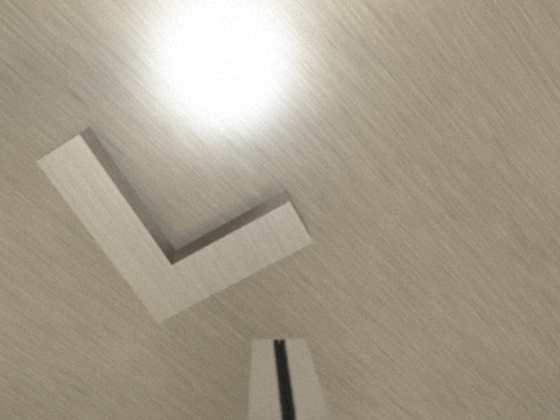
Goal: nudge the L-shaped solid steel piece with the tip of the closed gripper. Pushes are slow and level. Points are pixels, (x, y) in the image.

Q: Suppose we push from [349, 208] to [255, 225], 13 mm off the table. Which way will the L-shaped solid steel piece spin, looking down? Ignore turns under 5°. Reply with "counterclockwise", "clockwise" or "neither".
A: neither
